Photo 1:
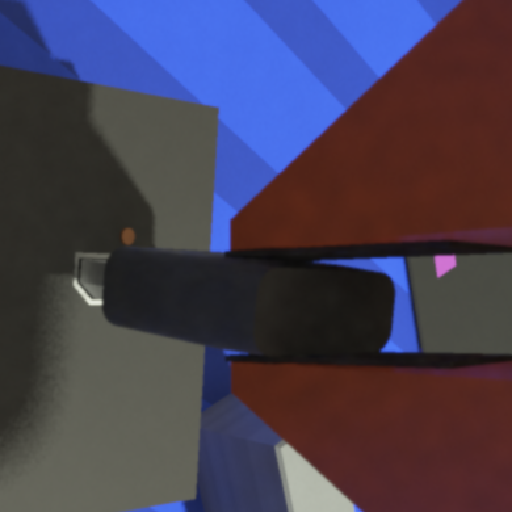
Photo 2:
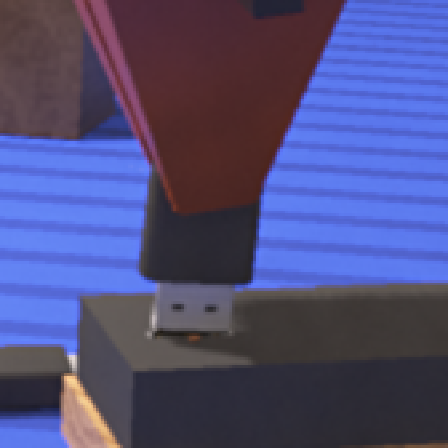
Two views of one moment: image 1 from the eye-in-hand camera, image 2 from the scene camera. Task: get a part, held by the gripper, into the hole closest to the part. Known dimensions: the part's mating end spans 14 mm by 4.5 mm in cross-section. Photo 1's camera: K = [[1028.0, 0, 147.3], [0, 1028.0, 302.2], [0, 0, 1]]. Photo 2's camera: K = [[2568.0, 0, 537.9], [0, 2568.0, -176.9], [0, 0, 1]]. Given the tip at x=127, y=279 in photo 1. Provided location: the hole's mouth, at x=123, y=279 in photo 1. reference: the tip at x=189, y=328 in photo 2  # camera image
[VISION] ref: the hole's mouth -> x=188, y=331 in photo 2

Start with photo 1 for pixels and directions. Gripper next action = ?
Tilt the part's tail end 2 degrees up in the image and 4 degrees away from the camera, pivoting on its tip. Then guide it straight in.
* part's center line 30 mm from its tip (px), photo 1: x=312, y=309
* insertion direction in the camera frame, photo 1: [-0.68, -0.08, 0.73]
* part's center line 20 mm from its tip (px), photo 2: x=201, y=220
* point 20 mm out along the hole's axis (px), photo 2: x=193, y=225
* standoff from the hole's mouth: 1 mm
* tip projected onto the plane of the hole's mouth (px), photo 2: x=188, y=331
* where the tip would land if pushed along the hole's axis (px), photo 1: x=123, y=279
